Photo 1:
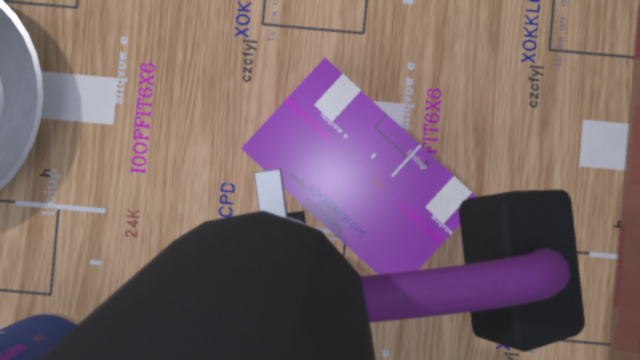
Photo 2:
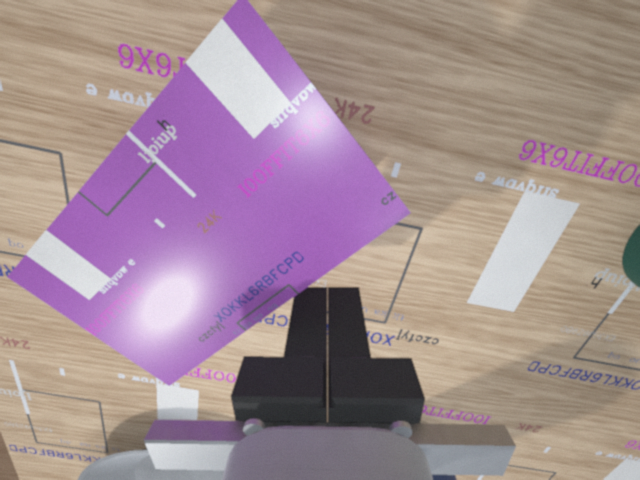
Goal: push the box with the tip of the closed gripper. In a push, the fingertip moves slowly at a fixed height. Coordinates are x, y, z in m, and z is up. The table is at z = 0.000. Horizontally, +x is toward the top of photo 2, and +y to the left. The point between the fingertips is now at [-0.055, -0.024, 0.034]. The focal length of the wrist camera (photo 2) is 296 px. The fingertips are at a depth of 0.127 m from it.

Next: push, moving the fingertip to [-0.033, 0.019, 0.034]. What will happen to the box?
It slides, and turns clockwise by about 30° (seen from above).

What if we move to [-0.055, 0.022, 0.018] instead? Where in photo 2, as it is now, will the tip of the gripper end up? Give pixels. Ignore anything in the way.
[231, 284]

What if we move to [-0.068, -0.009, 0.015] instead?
[296, 304]

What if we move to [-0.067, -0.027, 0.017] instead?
[332, 305]

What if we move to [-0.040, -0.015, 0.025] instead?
[305, 265]
